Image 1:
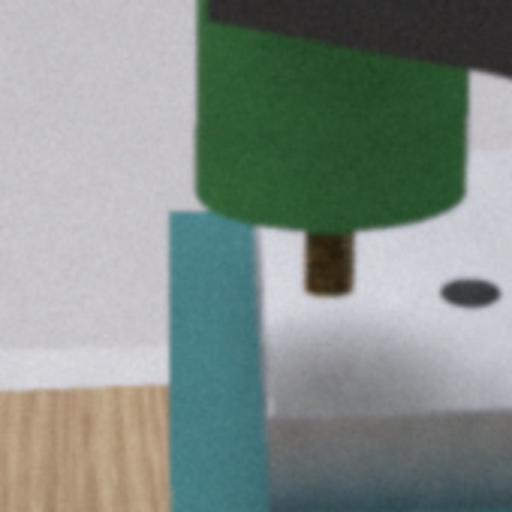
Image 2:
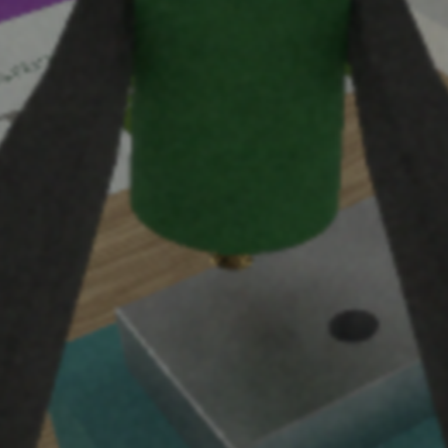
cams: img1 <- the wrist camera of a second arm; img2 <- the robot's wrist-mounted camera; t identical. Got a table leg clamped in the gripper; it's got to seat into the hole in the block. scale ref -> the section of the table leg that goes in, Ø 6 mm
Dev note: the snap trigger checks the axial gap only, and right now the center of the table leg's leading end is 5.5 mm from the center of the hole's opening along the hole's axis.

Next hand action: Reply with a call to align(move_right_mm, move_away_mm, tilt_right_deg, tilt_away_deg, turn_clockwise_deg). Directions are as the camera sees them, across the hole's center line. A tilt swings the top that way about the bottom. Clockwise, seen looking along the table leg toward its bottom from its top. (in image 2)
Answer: align(15.8, -10.5, -8, -4, 0)
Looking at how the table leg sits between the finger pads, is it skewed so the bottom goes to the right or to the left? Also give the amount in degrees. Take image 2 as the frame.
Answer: Left, 2°
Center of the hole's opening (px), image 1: (470, 293)
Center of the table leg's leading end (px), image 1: (328, 290)
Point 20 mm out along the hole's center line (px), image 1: (483, 117)
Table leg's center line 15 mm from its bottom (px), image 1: (331, 145)
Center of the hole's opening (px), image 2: (353, 325)
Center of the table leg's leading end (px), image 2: (231, 260)
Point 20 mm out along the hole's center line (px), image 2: (345, 209)
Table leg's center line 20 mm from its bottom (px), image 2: (236, 136)
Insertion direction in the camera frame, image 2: [0.10, 0.90, 0.42]
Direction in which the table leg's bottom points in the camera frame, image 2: [-0.04, 0.93, 0.36]
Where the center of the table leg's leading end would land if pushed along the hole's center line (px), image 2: (235, 289)
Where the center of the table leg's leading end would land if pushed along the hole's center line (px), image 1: (327, 336)
